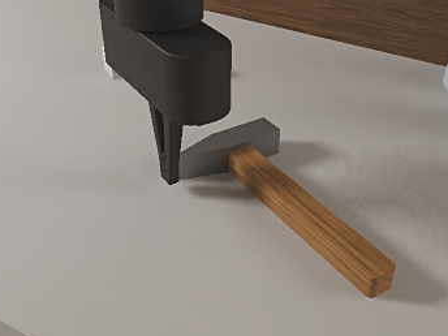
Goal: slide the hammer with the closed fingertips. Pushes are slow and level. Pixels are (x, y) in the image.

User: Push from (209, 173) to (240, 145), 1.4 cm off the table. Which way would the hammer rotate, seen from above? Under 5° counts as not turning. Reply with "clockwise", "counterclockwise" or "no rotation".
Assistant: clockwise
